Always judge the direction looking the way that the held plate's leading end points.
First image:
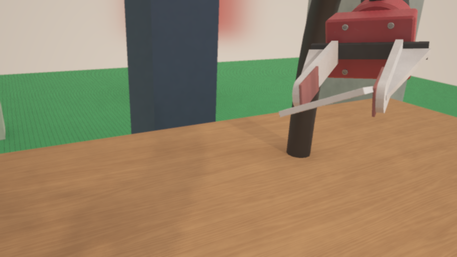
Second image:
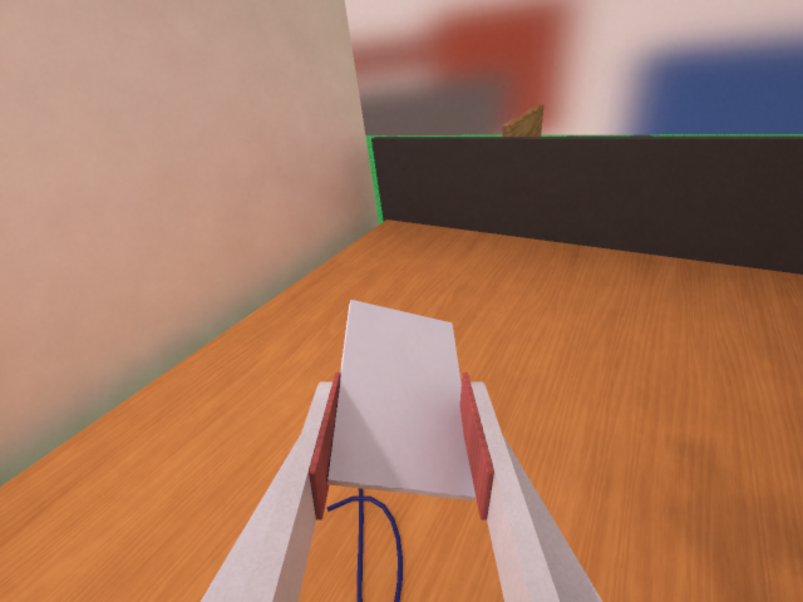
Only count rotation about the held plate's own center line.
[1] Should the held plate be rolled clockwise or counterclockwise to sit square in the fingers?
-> Counterclockwise
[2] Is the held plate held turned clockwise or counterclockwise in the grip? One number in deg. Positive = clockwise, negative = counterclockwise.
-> +19
